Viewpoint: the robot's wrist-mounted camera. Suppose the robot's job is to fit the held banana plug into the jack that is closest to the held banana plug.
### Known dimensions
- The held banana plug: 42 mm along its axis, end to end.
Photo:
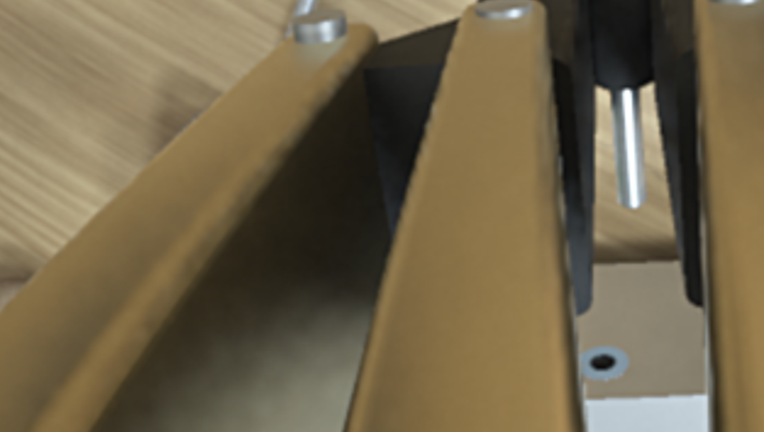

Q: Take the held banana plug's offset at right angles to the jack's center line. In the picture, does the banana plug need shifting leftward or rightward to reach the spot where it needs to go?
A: It needs shifting leftward.

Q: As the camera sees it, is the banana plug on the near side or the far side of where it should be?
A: the near side
